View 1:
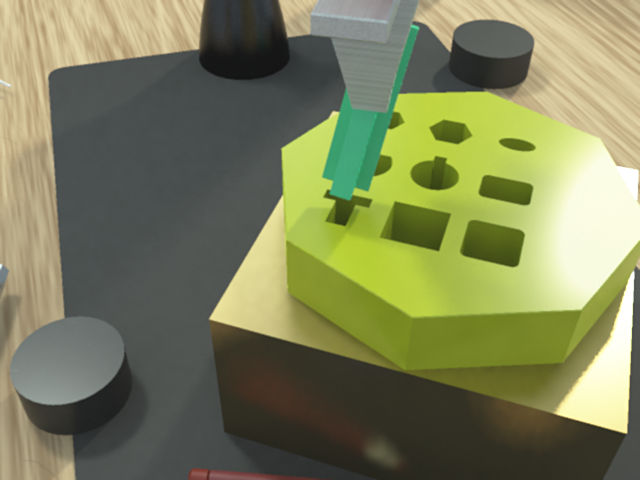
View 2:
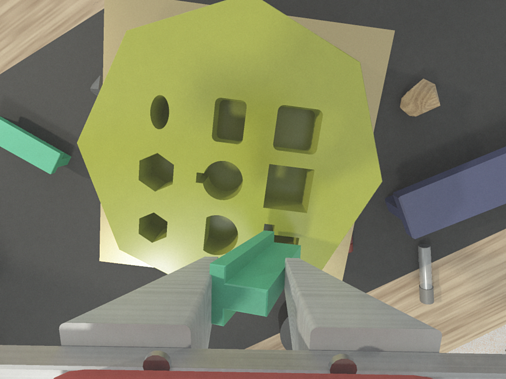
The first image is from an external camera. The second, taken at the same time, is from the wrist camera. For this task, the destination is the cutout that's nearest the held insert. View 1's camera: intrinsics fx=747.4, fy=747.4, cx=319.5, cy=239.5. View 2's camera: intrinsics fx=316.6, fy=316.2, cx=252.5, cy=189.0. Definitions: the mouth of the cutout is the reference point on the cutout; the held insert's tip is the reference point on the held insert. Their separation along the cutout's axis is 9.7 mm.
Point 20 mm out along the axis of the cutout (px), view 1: (344, 166)
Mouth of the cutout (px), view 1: (342, 208)
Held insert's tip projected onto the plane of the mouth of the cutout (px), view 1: (342, 208)
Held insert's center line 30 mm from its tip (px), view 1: (365, 112)
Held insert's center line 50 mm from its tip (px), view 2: (249, 285)
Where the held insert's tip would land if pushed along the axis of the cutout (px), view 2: (280, 243)
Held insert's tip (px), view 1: (343, 188)
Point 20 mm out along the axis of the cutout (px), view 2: (283, 260)
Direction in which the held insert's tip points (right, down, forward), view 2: [0.30, -0.04, 0.95]
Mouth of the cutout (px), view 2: (280, 243)
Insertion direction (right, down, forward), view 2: [0.00, -0.23, 0.97]
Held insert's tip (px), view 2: (281, 251)
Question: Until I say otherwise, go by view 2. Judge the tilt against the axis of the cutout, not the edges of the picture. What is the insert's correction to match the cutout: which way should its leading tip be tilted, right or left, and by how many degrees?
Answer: Left, 15 degrees
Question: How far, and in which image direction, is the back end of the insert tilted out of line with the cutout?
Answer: 15° to the left
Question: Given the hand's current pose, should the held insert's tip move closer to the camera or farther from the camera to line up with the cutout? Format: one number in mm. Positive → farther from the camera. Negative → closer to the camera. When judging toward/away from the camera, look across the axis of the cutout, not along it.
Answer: 0
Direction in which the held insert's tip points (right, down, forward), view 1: [-0.24, 0.86, 0.45]
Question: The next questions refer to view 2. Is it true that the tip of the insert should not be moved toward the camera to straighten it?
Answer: No
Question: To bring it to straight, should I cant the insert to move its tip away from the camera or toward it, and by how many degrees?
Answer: Tip toward the camera, 14°
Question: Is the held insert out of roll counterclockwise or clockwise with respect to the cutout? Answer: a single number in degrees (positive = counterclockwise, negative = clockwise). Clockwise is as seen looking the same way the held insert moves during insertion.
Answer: 6
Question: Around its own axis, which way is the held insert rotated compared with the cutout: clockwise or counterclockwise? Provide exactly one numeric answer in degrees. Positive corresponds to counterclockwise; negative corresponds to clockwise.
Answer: 6
